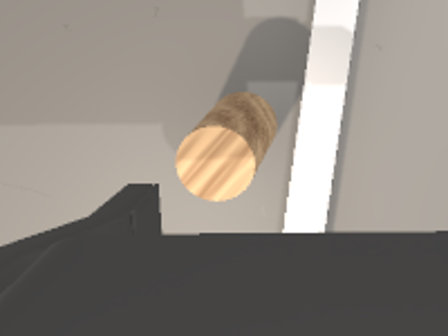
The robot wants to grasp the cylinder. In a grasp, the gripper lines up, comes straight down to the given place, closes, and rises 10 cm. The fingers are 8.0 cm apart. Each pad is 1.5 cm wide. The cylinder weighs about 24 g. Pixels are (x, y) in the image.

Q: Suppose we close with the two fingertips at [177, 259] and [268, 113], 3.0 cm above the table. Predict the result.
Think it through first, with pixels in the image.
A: Way in: clear.
The fingers overlap it by 1.9 cm from their tips.
Width at the pads: 3.1 cm
Once gripped, the pads press on it head-on.
Weight: about 24 g
Center of mass: [230, 142], 0.8 cm horizontally from the middle of where it's gripped
The pads can hold that.
Answer: It's held firmly, and lifts cleanly.
